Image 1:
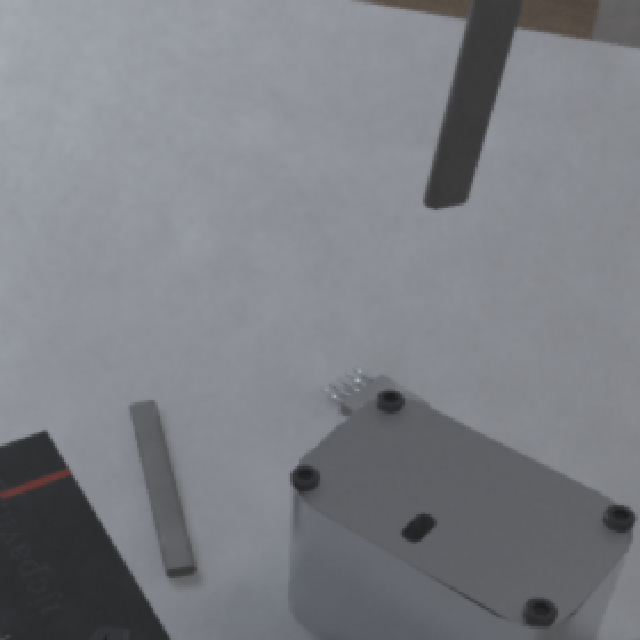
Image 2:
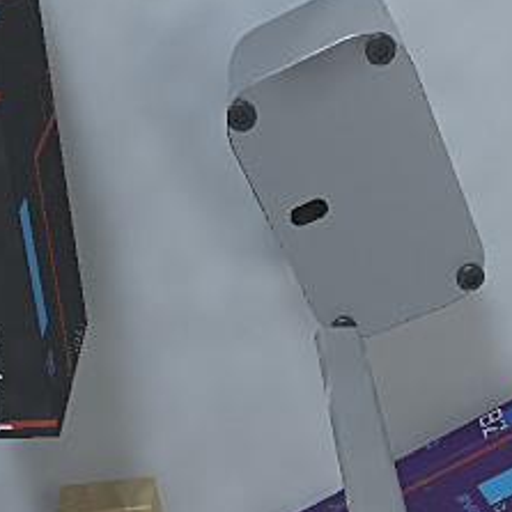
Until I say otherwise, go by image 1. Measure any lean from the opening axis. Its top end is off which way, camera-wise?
Toward the camera.
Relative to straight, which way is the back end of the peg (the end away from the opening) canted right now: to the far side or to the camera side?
Camera side
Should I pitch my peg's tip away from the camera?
No.
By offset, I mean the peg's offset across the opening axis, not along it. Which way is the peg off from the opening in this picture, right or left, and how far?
Left, 4.3 mm
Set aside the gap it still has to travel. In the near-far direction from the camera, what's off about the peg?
It's too far from the camera.
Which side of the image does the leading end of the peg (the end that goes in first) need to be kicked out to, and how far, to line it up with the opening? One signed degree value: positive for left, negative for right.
-6°
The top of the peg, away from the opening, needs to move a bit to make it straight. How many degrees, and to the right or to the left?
6° to the left
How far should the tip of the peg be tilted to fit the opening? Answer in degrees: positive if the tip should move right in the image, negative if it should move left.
+6°
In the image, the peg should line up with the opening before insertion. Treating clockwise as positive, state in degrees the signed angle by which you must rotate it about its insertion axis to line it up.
-27°
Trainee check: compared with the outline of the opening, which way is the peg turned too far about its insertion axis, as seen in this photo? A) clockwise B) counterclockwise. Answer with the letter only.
A
